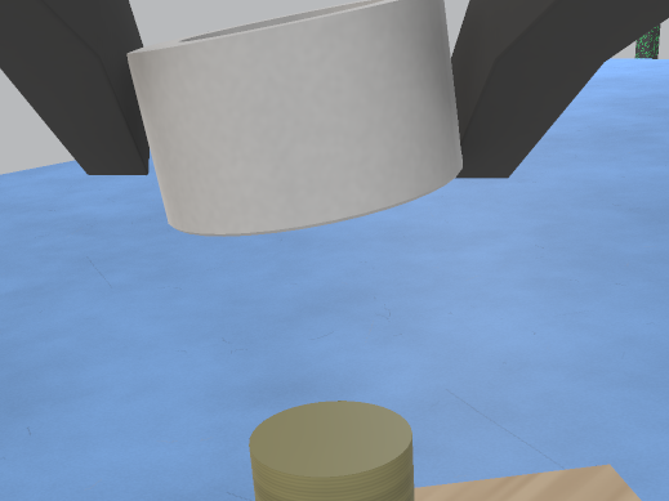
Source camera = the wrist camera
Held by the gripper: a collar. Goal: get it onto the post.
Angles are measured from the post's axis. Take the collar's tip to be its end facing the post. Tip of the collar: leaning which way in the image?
Right
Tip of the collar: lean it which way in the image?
Left
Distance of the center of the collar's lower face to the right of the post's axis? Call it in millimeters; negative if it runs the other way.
0.2
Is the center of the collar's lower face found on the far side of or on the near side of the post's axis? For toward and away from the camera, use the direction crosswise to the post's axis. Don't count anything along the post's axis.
Far side
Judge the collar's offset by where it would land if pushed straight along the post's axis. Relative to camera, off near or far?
Far
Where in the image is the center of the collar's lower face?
(313, 191)
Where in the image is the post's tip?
(330, 435)
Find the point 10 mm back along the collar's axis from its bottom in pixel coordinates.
(293, 78)
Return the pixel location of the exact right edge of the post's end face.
(411, 430)
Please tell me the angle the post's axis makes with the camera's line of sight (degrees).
62.6
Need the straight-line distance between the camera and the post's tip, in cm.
8.7 cm
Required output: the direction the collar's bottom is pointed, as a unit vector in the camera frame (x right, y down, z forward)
[0.19, 0.90, 0.39]
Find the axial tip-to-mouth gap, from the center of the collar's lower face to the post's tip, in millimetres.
22.9
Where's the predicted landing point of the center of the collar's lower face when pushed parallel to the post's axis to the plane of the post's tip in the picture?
(330, 416)
